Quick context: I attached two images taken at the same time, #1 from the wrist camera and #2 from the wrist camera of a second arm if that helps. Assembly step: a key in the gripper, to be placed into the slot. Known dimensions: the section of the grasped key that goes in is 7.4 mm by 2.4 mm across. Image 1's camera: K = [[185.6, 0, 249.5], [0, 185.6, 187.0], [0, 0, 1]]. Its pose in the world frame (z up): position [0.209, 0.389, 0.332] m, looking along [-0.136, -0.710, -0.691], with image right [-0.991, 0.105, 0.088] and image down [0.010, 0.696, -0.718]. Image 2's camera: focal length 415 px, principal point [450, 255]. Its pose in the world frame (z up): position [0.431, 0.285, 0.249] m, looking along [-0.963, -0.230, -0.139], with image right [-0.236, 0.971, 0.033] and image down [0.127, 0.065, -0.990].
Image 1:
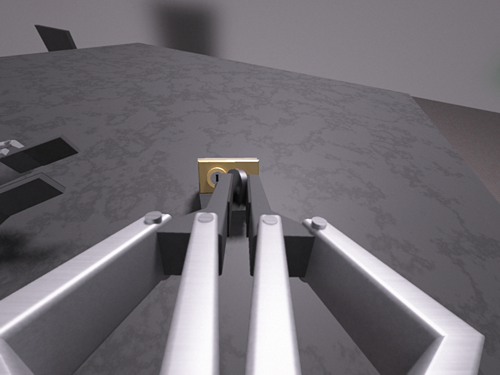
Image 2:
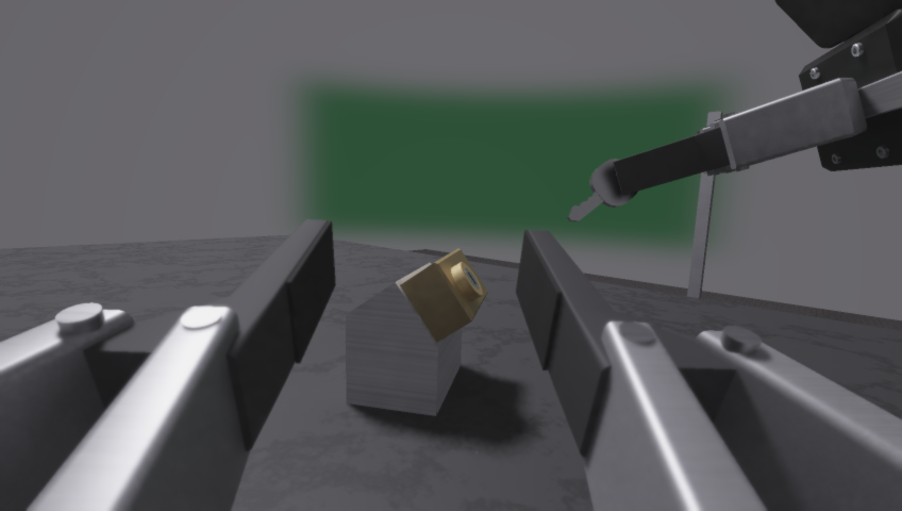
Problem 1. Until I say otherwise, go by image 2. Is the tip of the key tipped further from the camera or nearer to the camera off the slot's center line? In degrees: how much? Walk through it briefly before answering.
If it were straight, the key would be seen about 92° from end-on
It's seen about 113° from end-on
Its rear end leans 113 - 92 = 21° further from the camera, so its tip points nearer to the camera
Final answer: nearer, 21 degrees
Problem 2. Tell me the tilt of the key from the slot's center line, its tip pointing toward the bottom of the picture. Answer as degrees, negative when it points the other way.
6
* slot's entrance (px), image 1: [217, 178]
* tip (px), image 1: [216, 187]
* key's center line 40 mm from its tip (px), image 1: [243, 190]
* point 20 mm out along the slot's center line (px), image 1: [216, 180]
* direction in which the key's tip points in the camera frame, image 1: [-0.51, -0.05, 0.86]
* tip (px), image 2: [569, 219]
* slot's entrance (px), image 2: [472, 278]
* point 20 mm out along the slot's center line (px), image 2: [503, 258]
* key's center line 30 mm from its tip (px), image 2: [613, 184]
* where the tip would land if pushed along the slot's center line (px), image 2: [472, 279]
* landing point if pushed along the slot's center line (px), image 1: [217, 178]
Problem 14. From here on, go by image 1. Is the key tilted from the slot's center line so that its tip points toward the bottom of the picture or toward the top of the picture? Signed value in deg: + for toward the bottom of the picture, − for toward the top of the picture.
5
